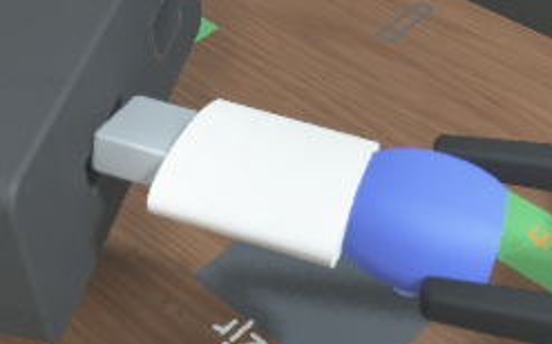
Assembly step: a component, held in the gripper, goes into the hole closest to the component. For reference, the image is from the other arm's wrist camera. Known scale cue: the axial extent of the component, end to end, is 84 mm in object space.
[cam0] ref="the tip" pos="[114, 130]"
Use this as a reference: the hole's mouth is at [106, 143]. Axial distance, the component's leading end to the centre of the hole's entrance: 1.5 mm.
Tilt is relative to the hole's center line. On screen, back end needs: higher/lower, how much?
Higher, 8°
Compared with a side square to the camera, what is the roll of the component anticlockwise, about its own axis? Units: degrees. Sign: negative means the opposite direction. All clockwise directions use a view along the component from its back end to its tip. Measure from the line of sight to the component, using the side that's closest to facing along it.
29
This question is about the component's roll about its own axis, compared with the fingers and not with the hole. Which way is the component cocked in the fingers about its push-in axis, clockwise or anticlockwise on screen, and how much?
clockwise, 16°
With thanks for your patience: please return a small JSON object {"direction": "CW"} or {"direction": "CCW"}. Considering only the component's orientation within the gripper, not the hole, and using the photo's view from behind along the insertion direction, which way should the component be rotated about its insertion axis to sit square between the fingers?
{"direction": "CCW"}
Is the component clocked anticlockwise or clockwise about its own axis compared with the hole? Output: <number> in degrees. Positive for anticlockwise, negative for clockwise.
-18
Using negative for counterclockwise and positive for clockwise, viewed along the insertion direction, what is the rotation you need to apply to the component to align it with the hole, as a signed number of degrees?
-18°
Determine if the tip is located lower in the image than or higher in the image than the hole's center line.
higher
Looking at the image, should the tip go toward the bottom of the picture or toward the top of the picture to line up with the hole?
down
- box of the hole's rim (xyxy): [85, 93, 126, 196]
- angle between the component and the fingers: 8°
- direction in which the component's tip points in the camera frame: [-0.94, -0.27, 0.18]
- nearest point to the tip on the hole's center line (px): [113, 144]
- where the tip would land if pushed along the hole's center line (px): [108, 129]
